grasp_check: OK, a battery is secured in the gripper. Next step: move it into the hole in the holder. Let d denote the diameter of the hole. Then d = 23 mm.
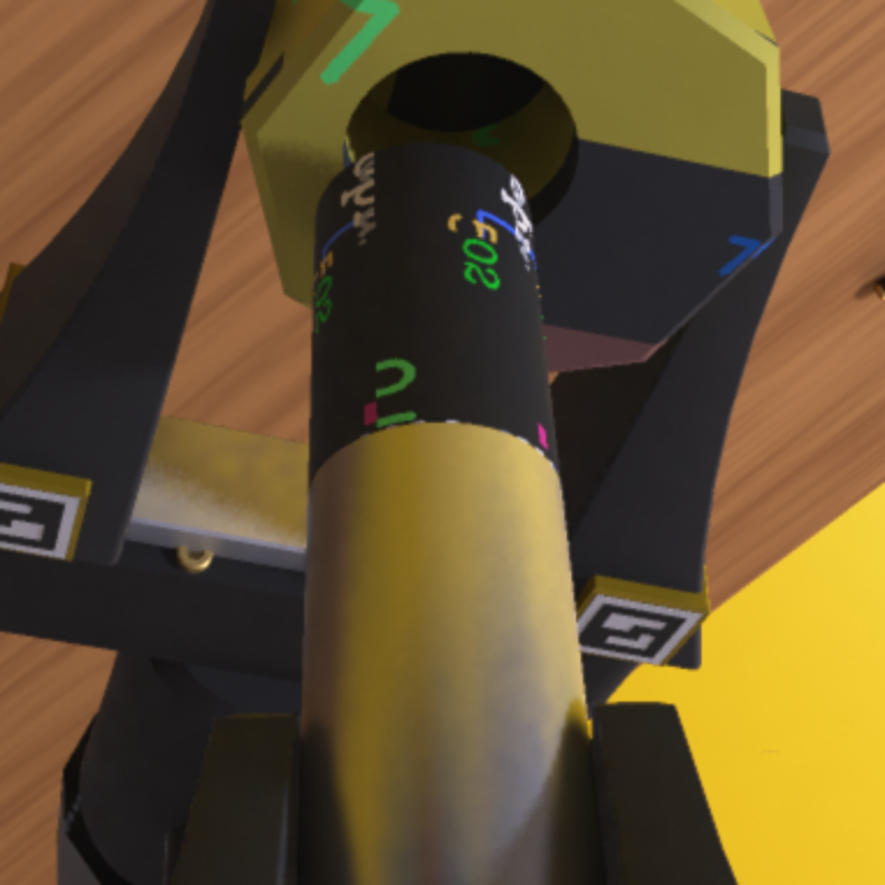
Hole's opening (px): [460, 155]
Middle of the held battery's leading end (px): [422, 219]
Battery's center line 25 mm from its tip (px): [431, 424]
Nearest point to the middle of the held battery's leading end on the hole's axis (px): [461, 169]
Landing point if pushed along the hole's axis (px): [422, 204]
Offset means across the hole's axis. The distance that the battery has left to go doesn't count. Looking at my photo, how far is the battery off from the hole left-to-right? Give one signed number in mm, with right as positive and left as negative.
-4 mm
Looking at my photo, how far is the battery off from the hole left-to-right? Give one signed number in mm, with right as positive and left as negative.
-4 mm
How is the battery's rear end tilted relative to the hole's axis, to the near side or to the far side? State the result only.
Far side
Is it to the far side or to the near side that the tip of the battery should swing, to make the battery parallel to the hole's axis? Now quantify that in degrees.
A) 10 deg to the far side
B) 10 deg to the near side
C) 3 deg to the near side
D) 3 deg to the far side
A
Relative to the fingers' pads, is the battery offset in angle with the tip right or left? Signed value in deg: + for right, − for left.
-1
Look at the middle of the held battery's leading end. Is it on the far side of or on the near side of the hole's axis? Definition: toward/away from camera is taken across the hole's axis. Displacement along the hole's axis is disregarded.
Far side
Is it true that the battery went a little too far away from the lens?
Yes
